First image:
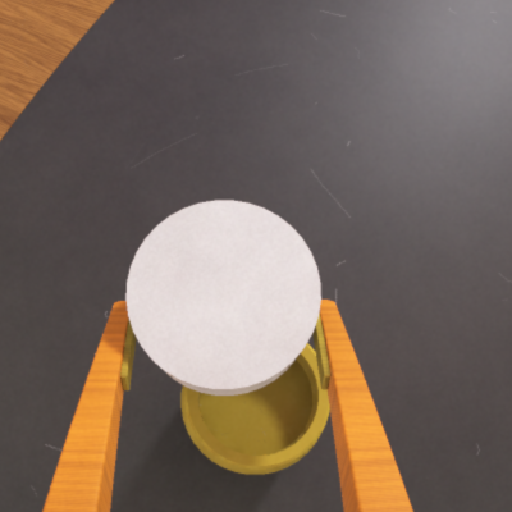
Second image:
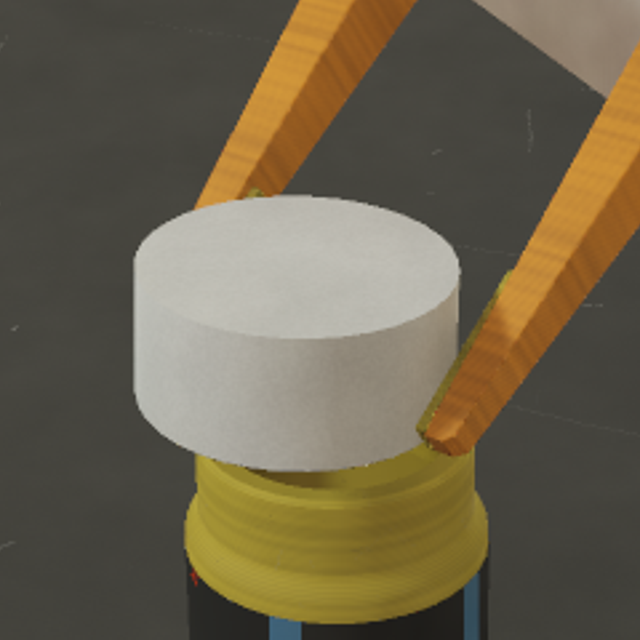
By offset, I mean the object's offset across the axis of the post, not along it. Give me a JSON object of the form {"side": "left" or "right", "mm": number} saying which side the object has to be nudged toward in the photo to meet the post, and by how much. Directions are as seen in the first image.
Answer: {"side": "right", "mm": 11.8}

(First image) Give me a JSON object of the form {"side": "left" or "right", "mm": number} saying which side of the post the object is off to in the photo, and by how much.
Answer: {"side": "left", "mm": 11.8}

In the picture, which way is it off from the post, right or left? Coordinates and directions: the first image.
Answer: left

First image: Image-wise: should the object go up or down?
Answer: Down

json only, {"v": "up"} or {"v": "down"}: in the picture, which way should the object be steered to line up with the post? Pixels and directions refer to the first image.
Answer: {"v": "down"}
